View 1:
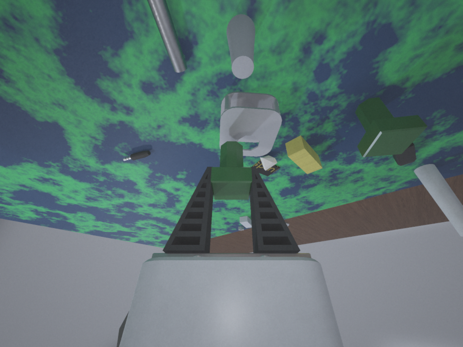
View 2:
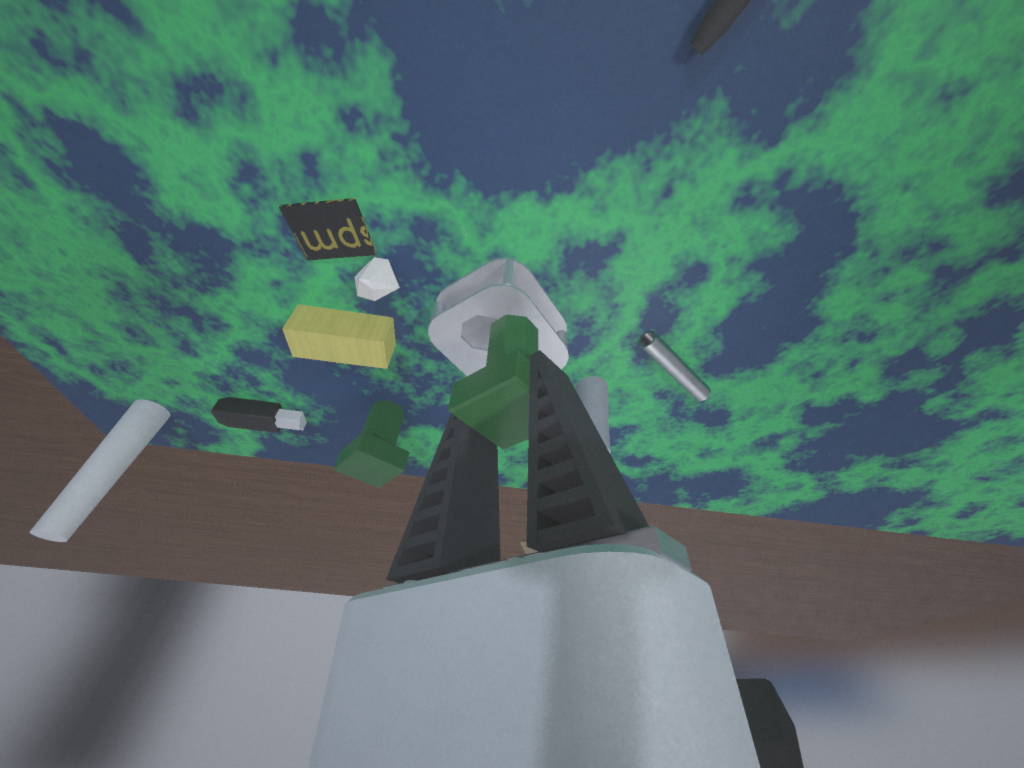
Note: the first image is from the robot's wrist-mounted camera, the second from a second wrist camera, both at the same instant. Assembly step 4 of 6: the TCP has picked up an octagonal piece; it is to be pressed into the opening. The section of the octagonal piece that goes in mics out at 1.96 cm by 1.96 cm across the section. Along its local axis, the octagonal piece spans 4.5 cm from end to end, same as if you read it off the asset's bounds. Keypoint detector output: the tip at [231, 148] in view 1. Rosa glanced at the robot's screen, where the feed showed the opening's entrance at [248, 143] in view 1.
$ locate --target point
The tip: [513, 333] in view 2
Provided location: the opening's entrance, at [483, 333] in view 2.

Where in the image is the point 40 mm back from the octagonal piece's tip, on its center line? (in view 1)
[231, 186]

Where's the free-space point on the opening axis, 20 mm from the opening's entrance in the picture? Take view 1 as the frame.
[249, 160]

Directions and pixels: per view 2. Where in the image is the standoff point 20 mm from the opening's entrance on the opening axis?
[479, 365]

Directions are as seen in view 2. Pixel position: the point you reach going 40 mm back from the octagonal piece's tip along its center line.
[508, 408]

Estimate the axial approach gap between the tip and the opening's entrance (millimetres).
8.7 mm

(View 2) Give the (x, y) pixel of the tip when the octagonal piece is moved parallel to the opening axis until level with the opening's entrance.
[514, 320]

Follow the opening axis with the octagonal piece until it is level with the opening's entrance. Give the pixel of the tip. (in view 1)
[231, 141]

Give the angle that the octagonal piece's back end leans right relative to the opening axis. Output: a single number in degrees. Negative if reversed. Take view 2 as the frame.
0

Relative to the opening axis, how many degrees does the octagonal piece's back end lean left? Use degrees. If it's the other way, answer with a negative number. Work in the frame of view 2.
0

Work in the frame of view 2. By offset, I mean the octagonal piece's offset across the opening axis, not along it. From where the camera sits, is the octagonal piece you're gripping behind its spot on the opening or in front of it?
In front

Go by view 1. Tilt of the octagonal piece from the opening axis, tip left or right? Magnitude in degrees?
0°
